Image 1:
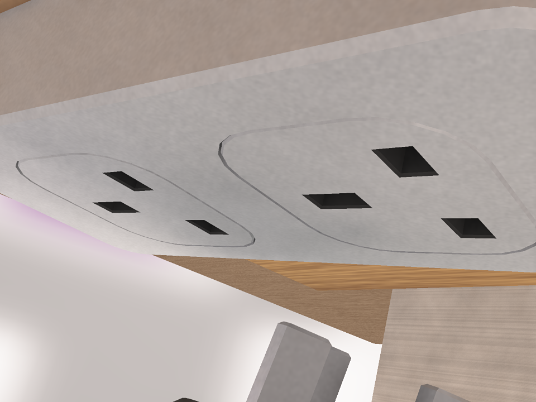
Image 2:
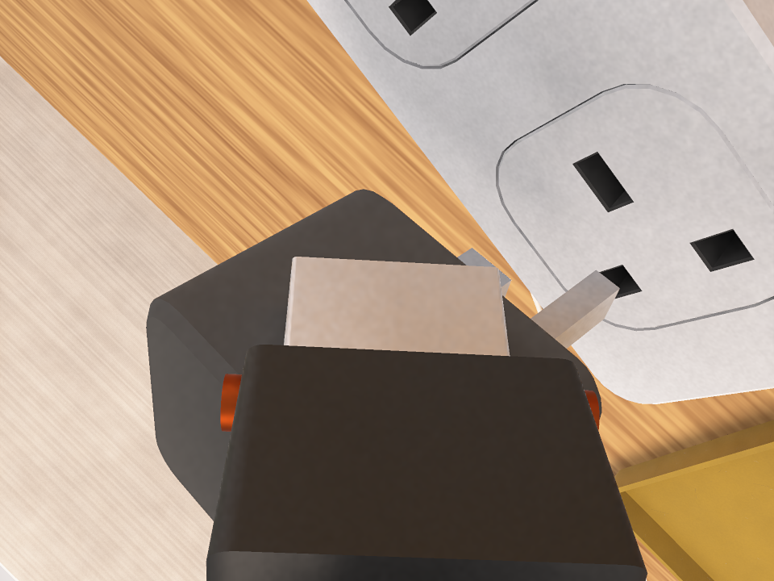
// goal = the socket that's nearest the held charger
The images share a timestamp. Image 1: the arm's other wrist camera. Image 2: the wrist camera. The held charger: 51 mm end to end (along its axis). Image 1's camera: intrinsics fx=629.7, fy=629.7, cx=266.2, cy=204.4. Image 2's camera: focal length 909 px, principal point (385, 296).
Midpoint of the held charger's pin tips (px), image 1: (350, 353)
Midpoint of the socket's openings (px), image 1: (379, 200)
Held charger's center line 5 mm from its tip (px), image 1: (337, 386)
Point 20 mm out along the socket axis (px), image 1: (352, 332)
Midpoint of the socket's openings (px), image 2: (630, 220)
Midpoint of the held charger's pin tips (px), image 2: (527, 302)
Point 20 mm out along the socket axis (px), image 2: (564, 299)
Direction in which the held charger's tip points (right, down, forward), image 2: [0.72, -0.46, 0.53]
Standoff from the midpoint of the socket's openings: 22.1 mm
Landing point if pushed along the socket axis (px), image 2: (601, 216)
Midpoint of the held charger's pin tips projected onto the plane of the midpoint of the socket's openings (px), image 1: (379, 212)
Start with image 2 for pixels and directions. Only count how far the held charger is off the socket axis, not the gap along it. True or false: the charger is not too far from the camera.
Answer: False
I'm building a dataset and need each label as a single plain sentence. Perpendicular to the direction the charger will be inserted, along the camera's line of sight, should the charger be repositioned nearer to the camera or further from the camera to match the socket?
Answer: It should be repositioned nearer to the camera.
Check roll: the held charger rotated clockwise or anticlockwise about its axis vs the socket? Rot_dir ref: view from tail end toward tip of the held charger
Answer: Anticlockwise
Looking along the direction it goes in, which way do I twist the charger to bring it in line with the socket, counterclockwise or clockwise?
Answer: Twist it 33° clockwise.
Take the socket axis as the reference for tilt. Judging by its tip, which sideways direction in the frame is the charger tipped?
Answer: Right
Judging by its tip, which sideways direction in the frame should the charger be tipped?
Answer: Left
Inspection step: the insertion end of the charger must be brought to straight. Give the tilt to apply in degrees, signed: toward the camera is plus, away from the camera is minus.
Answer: 4°
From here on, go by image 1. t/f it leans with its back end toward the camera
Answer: false
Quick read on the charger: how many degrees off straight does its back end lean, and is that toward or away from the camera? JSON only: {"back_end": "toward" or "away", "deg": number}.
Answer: {"back_end": "away", "deg": 6}
